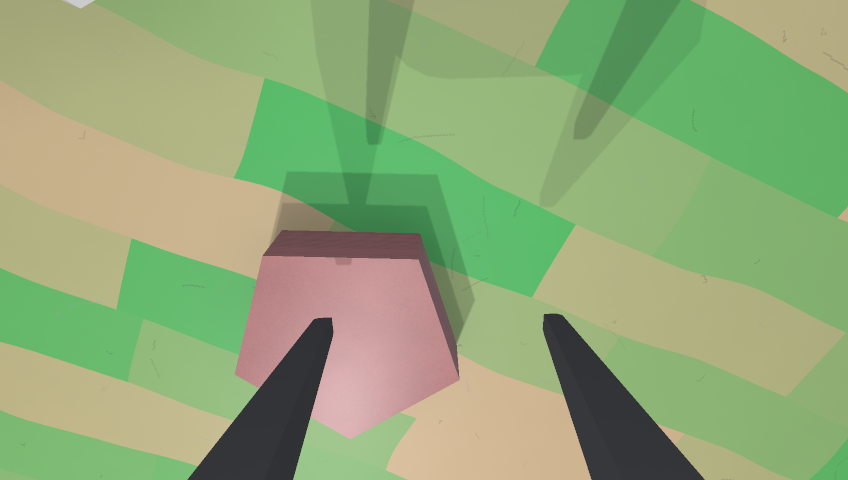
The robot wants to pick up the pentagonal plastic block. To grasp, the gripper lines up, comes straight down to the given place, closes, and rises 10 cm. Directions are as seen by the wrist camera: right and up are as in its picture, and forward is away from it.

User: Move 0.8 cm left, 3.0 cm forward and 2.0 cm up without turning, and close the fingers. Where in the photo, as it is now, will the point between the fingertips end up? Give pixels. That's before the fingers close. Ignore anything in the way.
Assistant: [412, 251]

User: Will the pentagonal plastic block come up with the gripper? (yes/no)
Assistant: no

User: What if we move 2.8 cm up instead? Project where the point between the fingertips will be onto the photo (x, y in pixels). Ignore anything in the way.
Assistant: [437, 225]

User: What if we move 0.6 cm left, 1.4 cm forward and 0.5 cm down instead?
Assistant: [418, 330]
